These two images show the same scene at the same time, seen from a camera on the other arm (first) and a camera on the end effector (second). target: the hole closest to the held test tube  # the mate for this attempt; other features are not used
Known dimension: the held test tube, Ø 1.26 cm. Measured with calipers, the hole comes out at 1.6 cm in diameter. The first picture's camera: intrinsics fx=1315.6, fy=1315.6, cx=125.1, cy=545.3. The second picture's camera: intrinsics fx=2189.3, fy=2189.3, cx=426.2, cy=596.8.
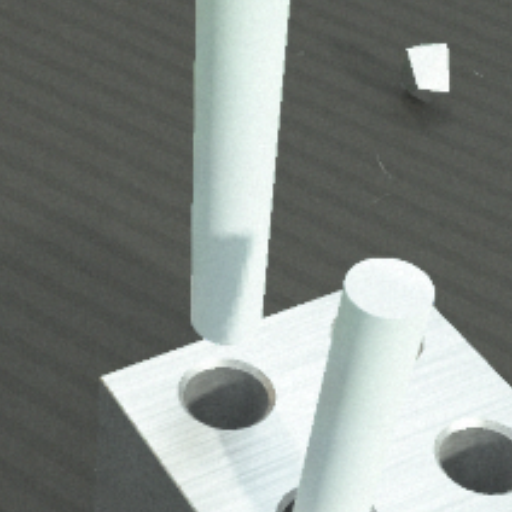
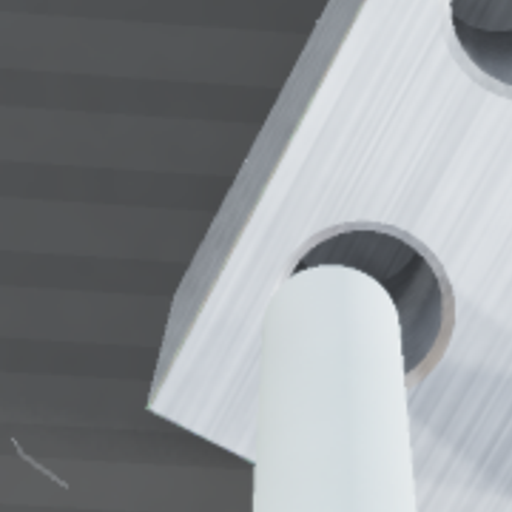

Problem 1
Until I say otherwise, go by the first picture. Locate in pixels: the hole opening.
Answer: (226, 393)
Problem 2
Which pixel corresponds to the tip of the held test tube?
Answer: (226, 320)
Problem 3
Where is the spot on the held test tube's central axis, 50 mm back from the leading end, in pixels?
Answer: (237, 93)
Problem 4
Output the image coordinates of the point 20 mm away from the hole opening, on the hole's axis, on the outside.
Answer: (238, 313)
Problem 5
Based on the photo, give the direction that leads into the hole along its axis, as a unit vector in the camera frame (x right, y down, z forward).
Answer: [-0.04, 0.60, 0.80]
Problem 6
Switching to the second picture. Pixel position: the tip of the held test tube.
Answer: (330, 326)
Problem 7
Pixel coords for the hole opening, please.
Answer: (363, 312)
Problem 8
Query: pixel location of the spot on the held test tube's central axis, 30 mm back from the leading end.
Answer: (333, 467)
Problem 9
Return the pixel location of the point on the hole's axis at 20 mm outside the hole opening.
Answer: (367, 367)
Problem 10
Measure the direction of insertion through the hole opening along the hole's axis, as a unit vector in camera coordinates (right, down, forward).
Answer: [-0.05, -0.37, 0.93]
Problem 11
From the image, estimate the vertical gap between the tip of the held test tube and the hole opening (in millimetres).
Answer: 15 mm
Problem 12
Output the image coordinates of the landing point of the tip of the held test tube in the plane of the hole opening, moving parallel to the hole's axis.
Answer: (329, 288)
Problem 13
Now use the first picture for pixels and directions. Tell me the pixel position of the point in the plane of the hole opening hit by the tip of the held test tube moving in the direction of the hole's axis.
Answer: (218, 378)
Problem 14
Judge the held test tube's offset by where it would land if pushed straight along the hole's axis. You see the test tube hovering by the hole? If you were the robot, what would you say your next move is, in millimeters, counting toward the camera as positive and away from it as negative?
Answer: +4 mm
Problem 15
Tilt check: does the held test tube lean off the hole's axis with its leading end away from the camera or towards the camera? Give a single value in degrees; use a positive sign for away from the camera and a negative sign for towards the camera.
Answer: 7
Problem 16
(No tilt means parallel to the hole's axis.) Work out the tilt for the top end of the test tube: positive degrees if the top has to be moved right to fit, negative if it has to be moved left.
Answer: +3°
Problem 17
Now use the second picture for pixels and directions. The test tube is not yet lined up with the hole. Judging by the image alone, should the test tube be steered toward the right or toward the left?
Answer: Toward the right
